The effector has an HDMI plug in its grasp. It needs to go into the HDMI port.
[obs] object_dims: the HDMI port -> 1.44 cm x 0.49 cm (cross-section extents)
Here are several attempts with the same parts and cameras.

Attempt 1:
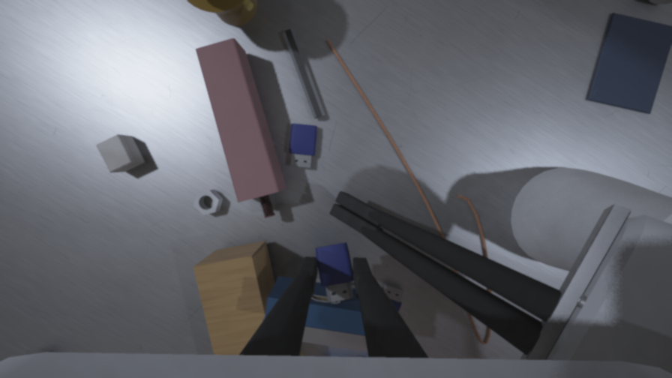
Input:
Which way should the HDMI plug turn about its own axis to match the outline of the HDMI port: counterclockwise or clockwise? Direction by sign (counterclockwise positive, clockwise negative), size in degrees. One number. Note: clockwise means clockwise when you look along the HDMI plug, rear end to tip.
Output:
3
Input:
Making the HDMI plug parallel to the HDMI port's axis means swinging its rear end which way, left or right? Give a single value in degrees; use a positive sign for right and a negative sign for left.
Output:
20
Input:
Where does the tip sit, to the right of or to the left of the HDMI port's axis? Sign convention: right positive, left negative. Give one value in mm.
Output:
8
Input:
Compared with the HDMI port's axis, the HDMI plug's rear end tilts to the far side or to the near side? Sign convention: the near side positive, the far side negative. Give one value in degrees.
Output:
-11
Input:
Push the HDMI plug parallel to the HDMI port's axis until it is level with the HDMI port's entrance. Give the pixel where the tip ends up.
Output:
(340, 304)
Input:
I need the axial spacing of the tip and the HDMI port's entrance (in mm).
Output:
3

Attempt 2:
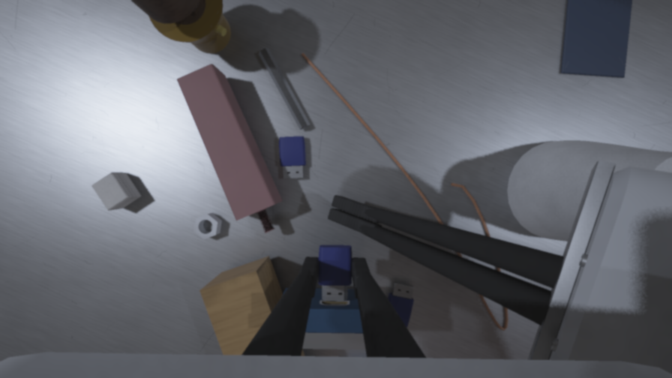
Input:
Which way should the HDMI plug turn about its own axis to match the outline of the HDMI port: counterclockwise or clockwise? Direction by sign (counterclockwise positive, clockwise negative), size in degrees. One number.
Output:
0
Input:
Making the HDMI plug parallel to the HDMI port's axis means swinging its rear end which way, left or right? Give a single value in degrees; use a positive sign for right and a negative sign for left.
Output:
0
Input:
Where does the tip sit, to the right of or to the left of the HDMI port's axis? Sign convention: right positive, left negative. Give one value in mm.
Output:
0
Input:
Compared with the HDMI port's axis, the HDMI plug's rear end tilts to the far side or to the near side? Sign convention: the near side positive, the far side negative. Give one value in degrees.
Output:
0
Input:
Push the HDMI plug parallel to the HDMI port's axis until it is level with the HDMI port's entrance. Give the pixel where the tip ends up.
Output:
(334, 303)
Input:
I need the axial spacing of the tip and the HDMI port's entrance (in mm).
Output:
2

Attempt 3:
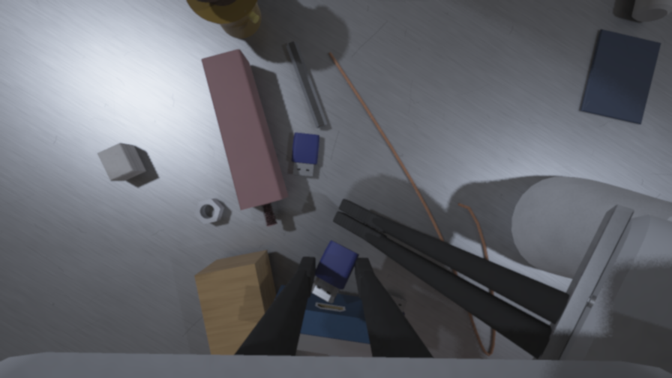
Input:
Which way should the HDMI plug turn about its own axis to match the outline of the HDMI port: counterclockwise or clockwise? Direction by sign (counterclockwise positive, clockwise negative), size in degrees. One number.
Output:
17
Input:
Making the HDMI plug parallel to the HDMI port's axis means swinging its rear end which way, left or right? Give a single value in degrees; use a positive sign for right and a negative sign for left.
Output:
-17
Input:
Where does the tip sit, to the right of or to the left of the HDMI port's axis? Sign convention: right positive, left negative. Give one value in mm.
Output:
-6
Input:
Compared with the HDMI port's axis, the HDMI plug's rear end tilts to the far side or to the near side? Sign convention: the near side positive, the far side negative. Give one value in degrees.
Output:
-8
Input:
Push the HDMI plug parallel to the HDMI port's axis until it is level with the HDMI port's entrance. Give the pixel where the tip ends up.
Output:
(319, 306)
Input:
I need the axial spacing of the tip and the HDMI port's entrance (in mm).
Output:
5

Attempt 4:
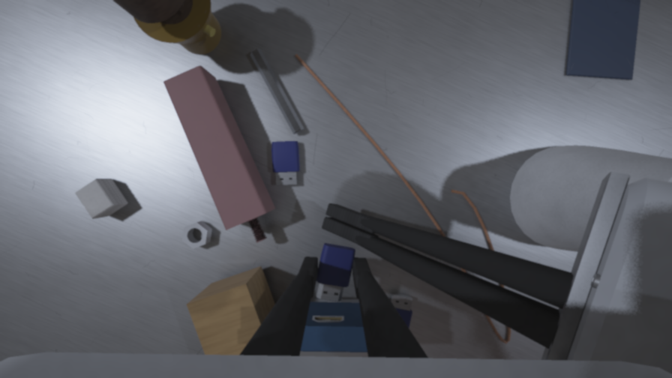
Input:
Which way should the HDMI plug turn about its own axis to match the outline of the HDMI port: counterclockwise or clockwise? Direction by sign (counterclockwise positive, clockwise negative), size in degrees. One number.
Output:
-9
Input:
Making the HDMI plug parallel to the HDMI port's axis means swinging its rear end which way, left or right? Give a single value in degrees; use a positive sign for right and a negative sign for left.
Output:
-11
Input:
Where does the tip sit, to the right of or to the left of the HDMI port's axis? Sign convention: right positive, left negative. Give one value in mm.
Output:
0
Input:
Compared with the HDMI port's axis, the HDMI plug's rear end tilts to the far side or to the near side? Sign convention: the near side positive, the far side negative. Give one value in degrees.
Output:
0
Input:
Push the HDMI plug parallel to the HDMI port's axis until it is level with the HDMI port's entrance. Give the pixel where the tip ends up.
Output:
(328, 311)
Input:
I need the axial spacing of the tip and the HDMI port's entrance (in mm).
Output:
7

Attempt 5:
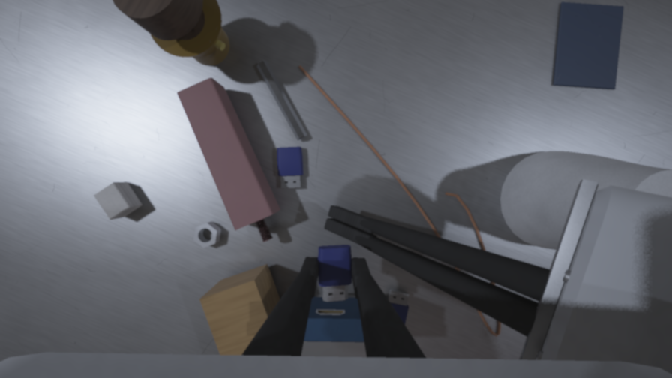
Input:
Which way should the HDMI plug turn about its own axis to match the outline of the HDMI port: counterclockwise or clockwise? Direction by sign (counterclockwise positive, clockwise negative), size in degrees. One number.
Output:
-9
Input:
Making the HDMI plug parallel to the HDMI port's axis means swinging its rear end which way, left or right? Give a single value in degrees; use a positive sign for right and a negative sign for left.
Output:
2
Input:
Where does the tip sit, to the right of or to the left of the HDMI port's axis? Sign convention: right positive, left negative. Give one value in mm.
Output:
3
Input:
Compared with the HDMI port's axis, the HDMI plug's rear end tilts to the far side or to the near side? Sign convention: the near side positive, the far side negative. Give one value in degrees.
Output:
2
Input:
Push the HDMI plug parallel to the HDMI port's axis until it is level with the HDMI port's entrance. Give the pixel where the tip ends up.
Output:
(335, 315)
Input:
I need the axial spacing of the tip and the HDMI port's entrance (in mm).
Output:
9

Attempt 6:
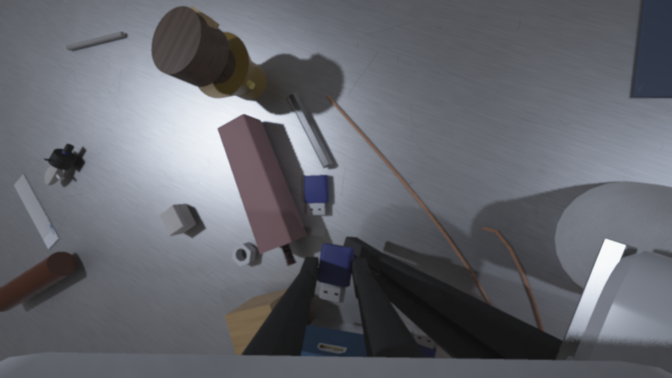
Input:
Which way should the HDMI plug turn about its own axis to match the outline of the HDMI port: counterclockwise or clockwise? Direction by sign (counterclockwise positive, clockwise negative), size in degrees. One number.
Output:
-1
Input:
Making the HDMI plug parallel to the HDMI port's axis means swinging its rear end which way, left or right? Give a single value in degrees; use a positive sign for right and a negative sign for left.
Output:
-6
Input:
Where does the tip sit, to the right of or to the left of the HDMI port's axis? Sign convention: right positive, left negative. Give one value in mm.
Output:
-1
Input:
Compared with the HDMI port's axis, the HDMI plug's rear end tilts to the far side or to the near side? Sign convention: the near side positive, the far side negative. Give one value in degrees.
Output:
-4
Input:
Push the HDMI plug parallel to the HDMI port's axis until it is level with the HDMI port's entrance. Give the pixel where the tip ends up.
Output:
(329, 351)
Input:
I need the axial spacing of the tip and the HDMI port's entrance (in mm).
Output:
29

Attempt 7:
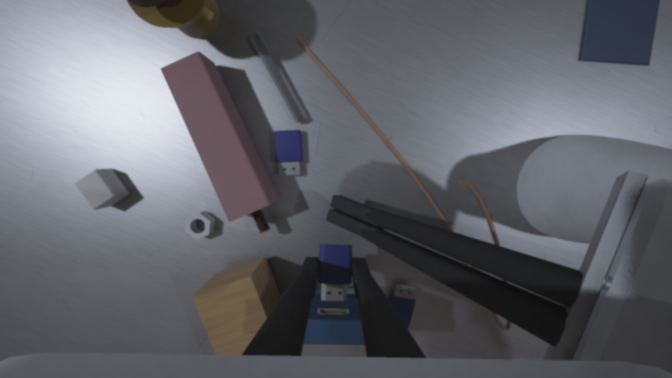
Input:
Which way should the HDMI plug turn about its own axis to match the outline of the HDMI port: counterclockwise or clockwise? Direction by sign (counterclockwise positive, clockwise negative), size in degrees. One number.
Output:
-6
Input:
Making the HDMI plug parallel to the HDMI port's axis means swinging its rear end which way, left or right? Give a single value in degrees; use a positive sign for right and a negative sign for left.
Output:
-1
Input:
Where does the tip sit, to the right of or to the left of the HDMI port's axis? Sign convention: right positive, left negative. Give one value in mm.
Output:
0
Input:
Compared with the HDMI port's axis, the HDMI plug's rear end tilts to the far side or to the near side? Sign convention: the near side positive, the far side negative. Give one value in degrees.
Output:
-14
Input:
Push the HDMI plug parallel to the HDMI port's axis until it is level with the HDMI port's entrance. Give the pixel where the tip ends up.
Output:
(333, 306)
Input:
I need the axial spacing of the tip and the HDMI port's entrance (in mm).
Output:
4
